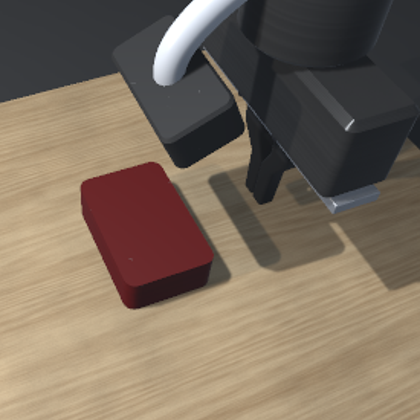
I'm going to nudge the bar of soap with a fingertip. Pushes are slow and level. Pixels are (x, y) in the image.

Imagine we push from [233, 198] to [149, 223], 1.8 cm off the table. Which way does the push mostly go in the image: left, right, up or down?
left

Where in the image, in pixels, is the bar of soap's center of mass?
[143, 232]

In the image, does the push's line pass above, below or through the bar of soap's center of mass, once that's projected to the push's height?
Through it

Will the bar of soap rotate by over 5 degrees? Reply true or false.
false
